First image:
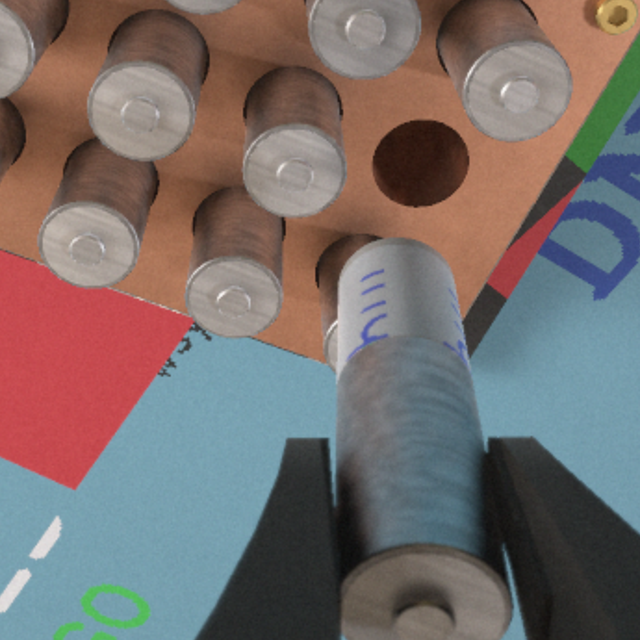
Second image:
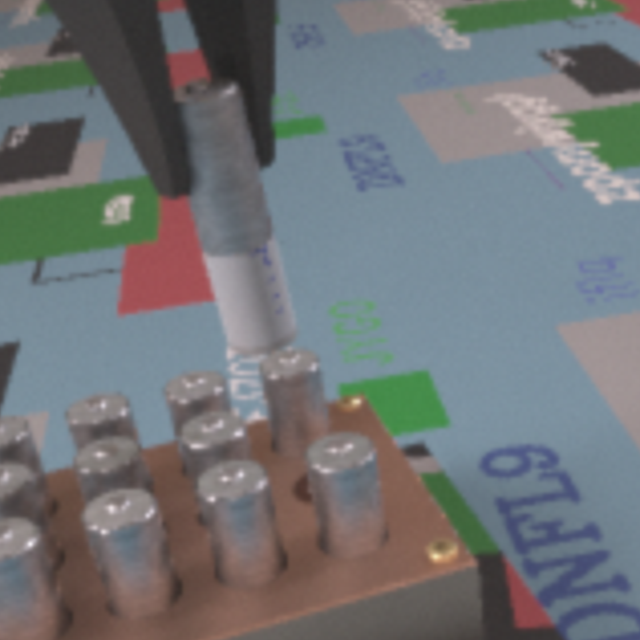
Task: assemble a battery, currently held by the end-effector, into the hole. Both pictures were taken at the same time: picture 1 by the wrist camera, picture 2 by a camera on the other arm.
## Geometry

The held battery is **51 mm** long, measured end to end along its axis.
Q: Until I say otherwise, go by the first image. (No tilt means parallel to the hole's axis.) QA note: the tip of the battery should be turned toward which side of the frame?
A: Left
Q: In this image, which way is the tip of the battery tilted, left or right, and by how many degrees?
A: Right, 3 degrees
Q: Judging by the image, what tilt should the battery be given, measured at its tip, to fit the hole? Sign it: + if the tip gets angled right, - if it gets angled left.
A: -3°
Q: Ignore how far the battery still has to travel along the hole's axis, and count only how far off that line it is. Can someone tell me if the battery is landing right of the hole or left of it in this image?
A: It's landing left of it.
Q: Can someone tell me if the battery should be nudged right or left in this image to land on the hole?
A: It should be nudged right.
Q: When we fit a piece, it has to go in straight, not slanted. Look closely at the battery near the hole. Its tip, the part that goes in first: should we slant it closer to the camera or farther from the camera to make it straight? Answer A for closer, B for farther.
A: A
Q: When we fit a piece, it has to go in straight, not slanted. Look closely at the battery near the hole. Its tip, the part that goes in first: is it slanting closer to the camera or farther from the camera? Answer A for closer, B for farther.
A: B
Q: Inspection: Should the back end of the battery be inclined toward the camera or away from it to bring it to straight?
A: The back end should be inclined 2° away from the camera.
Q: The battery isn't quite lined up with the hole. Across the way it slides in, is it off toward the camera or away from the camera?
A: toward
